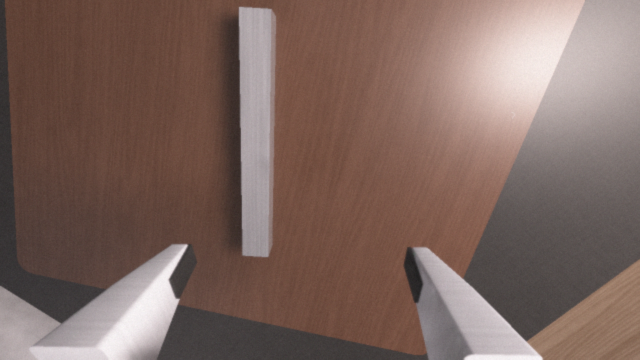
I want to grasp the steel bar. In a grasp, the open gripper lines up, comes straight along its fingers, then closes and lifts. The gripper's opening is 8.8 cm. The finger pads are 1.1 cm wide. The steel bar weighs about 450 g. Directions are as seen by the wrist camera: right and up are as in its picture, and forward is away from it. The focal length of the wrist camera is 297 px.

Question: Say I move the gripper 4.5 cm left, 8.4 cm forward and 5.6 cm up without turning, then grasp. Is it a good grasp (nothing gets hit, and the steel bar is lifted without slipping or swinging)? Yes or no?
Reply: Yes

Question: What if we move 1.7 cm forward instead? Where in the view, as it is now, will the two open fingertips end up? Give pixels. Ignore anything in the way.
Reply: [209, 244] and [394, 247]

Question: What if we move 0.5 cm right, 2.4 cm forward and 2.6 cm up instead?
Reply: [225, 189] and [402, 191]

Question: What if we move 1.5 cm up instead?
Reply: [195, 217] and [405, 219]

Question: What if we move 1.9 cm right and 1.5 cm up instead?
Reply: [239, 217] and [450, 220]
